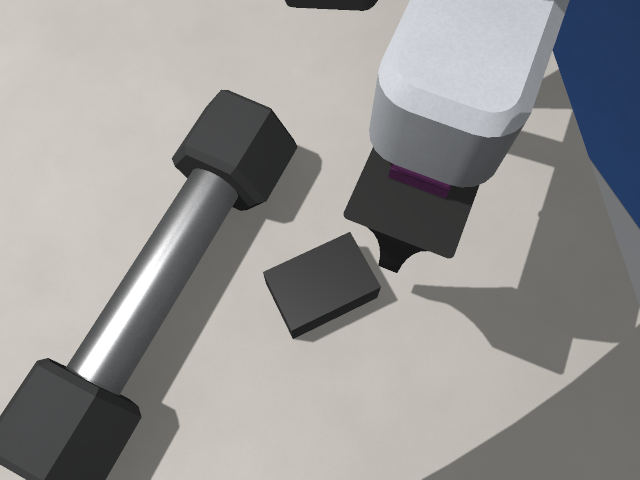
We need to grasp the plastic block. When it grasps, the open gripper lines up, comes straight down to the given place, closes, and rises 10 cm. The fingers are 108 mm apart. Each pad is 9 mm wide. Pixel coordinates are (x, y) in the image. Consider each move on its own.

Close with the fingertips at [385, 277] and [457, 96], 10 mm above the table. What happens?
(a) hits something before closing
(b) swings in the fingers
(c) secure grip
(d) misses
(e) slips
a

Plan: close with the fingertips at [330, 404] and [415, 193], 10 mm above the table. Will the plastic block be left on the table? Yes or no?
Yes

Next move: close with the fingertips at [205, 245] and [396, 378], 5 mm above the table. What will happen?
A finger hits the dumbbell on the way in.

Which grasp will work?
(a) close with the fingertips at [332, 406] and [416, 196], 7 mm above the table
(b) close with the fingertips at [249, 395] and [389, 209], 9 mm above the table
(b)
